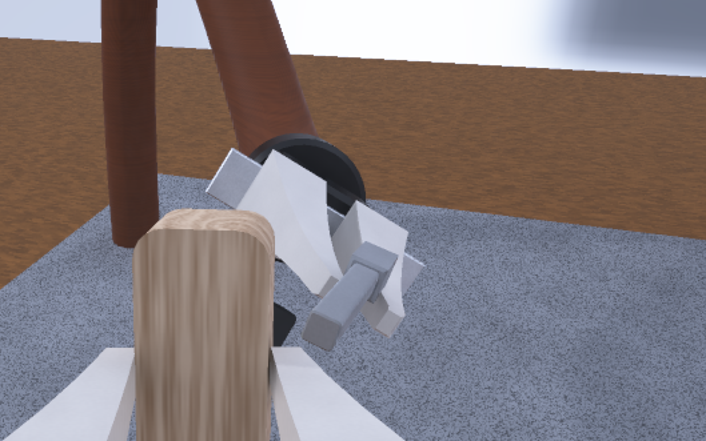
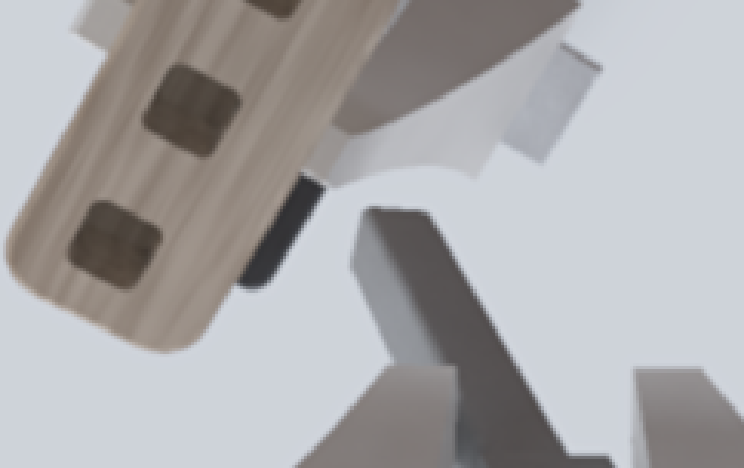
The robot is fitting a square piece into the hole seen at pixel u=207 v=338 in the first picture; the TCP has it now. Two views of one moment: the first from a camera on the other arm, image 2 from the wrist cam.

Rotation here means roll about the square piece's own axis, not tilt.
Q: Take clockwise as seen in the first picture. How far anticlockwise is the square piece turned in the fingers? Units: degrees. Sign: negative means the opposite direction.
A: 13.6
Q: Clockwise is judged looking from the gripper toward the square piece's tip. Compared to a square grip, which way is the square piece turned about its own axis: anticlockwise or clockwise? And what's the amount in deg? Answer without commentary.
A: Clockwise, 13.6°
